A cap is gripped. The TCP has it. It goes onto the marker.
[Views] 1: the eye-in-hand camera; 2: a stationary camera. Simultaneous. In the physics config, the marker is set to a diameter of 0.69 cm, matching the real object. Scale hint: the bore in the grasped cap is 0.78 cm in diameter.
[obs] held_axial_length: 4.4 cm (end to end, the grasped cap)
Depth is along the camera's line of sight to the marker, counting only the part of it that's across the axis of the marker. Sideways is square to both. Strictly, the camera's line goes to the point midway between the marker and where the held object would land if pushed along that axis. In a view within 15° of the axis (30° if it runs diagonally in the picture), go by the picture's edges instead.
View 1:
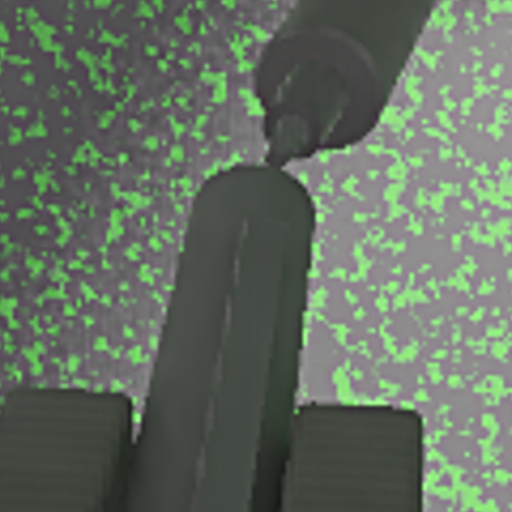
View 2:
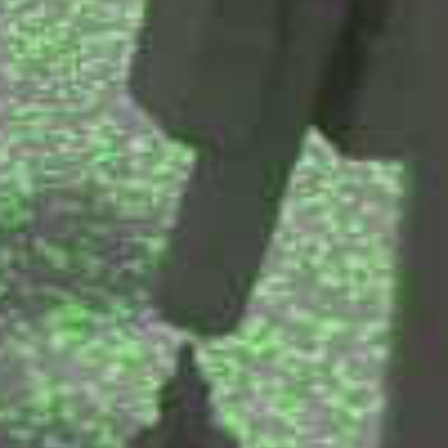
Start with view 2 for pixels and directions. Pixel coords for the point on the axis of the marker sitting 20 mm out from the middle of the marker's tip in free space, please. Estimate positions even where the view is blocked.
(193, 192)

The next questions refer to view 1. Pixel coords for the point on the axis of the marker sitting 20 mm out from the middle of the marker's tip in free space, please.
(193, 296)

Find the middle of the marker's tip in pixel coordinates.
(275, 160)

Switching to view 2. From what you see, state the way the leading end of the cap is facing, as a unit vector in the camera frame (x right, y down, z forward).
[-0.24, 0.80, 0.54]

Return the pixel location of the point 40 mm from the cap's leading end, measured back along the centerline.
(295, 9)

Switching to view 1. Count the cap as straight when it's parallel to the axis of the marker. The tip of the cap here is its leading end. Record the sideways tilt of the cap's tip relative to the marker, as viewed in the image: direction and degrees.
Left, 14°

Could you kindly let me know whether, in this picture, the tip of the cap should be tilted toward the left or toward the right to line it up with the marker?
The tip should be tilted toward the right.

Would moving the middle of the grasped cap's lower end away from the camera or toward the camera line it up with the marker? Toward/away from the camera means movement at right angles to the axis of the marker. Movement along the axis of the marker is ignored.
Toward

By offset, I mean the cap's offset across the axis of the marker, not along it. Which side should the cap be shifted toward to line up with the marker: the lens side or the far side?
the lens side

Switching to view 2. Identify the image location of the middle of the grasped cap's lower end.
(194, 314)

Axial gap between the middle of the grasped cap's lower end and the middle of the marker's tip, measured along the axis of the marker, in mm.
5 mm

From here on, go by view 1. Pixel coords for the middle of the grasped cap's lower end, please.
(253, 213)

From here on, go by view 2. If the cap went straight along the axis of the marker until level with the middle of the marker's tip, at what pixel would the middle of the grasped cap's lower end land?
(192, 355)

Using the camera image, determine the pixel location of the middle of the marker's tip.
(187, 346)

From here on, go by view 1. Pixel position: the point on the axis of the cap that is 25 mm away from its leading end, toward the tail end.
(212, 452)

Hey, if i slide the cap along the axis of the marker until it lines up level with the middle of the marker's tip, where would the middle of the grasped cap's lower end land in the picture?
(273, 180)
